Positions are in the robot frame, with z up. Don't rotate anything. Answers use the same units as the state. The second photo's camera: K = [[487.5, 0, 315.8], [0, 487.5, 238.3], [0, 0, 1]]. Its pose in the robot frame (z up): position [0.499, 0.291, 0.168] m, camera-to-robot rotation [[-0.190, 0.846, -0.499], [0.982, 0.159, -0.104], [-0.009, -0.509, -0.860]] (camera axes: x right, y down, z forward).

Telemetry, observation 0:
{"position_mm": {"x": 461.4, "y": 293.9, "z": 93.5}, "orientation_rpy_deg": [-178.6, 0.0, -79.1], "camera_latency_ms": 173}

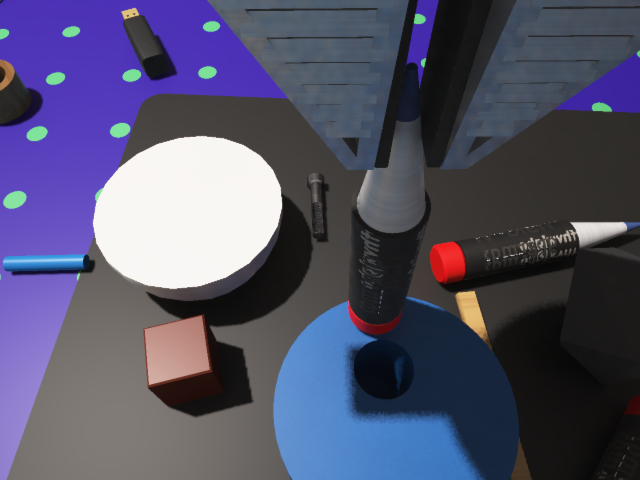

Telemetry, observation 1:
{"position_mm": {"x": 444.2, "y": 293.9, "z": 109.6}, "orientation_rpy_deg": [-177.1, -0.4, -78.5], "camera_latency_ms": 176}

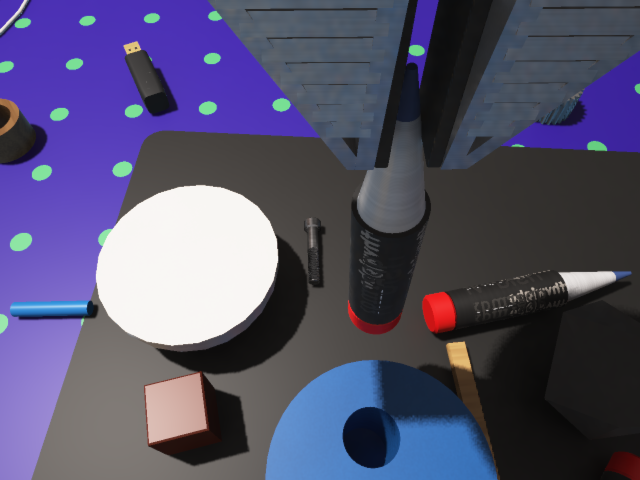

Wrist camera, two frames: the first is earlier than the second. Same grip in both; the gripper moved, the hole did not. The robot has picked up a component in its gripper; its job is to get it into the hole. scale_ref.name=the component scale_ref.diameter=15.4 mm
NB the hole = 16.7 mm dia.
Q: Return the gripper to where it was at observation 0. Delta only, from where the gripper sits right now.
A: {"x": 17.2, "y": 0.0, "z": -16.1}
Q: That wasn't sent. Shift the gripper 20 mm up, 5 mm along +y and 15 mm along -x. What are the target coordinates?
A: {"x": 429.2, "y": 298.9, "z": 129.6}
